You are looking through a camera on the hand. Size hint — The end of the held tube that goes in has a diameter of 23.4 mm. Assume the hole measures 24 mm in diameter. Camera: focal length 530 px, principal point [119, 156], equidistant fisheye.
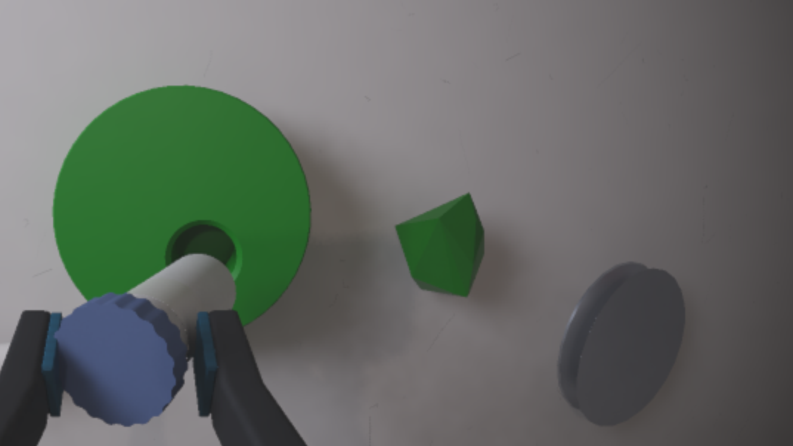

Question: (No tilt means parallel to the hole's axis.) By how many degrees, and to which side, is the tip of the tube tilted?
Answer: 15.7° to the right

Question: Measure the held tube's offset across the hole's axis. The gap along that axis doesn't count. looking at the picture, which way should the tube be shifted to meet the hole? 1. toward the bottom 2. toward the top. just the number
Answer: 2

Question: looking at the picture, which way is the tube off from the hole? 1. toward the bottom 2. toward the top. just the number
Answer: 1
